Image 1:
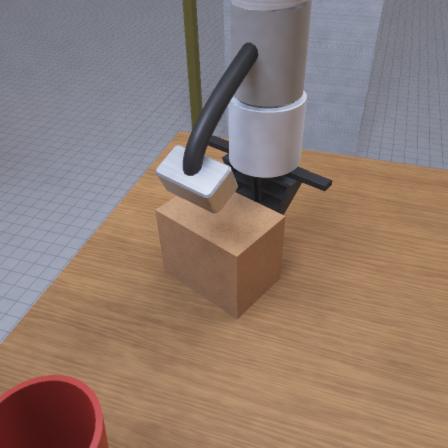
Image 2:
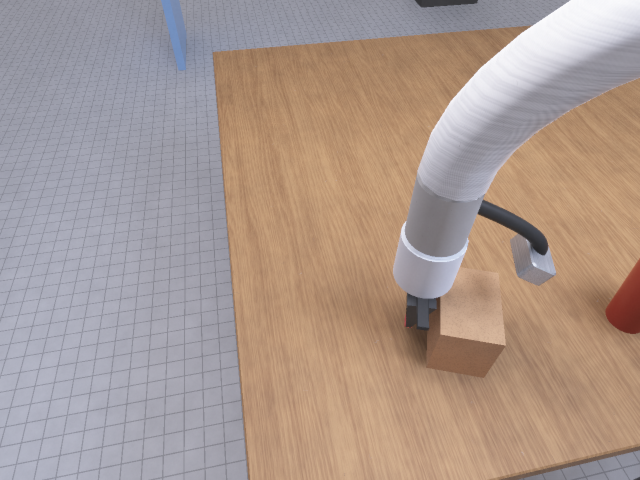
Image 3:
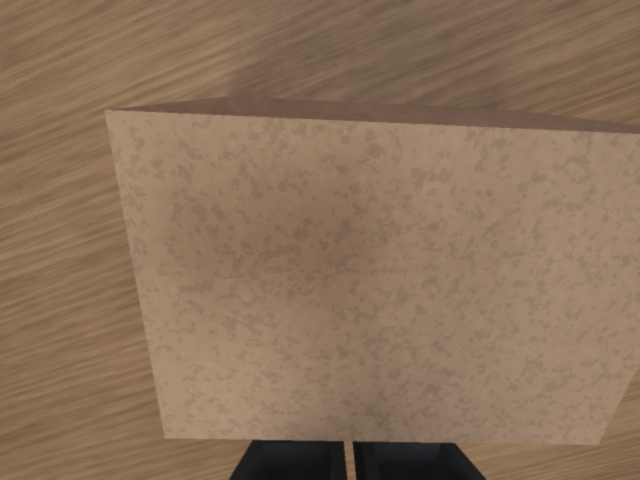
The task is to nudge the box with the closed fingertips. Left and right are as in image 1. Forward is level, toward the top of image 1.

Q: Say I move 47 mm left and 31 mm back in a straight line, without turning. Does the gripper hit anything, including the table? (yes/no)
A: yes
